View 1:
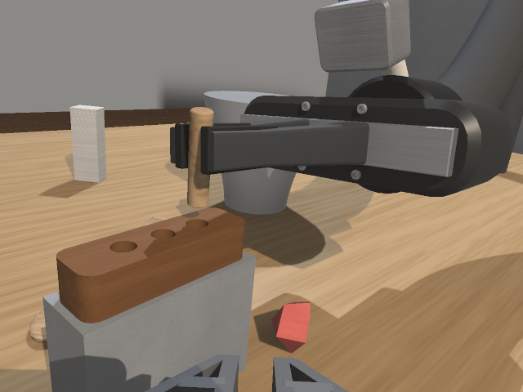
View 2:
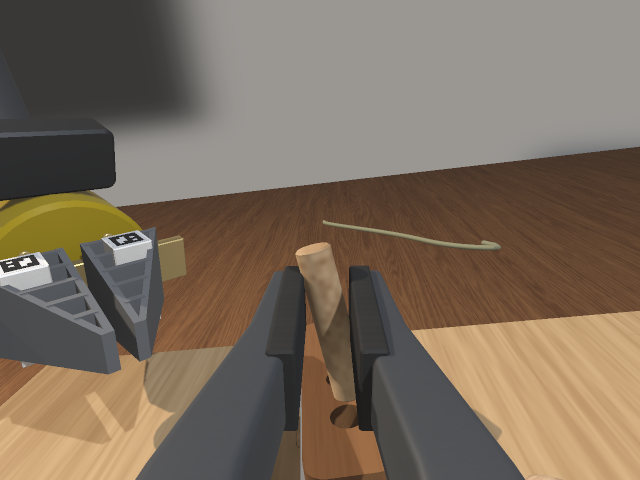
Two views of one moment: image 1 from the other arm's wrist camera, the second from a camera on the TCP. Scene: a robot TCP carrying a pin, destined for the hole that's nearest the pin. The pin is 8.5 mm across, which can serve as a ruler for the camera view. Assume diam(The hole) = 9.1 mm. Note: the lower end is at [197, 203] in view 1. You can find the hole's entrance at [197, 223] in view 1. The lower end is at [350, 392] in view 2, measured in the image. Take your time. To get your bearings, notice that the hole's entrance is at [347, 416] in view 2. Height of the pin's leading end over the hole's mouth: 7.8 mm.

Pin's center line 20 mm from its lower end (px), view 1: [199, 157]
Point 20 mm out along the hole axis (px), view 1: [198, 175]
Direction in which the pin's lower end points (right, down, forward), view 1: [-0.11, 0.87, 0.47]
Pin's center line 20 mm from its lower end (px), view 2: [331, 319]
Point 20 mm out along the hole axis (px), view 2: [338, 348]
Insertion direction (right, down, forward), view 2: [0.12, 0.95, 0.29]
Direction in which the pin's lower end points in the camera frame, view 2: [0.25, 0.95, 0.19]
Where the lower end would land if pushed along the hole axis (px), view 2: [353, 418]
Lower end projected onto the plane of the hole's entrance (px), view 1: [197, 221]
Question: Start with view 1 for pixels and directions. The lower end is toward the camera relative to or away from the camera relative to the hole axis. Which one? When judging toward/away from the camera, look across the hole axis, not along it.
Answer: Away
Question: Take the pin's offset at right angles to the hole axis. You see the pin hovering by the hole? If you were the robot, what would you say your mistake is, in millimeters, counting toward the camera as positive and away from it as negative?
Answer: -2.0 mm
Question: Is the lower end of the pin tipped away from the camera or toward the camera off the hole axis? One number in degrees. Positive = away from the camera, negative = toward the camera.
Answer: 9
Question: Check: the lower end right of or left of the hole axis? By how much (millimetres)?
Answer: 0.0 mm
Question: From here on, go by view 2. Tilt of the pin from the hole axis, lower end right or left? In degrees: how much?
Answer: 7 degrees right
